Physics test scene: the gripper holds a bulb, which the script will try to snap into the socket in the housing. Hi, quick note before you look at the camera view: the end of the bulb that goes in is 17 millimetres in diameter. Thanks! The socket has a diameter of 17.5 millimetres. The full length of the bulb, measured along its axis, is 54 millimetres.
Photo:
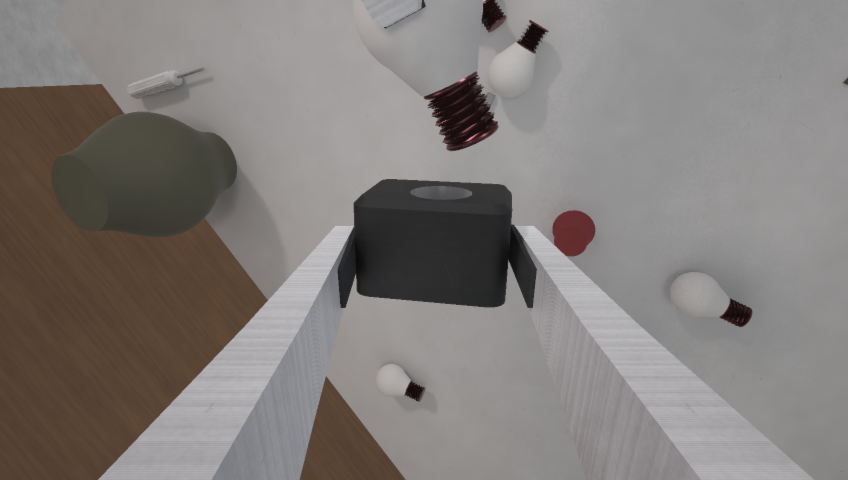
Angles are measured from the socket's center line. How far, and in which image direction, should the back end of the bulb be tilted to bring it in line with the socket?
25° to the right
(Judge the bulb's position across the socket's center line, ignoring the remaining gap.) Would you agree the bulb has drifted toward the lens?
No
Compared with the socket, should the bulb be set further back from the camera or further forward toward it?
Further forward
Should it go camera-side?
Yes.
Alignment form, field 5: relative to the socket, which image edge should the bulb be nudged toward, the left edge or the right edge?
Left edge
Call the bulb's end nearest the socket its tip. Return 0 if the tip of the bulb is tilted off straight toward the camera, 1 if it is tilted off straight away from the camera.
1
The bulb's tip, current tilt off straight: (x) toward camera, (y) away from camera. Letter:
y
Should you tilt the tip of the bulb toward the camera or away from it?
toward
